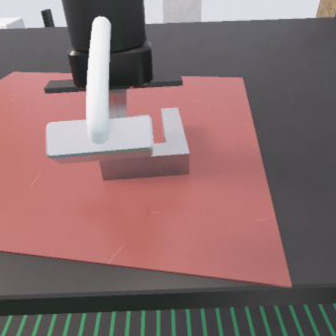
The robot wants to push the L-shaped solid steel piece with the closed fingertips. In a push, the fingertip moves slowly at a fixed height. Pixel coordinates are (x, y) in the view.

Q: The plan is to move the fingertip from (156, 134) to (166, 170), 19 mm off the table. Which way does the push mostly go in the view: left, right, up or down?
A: down

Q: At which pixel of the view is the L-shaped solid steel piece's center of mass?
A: (159, 146)

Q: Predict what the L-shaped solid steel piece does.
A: It slides along with almost no turn.
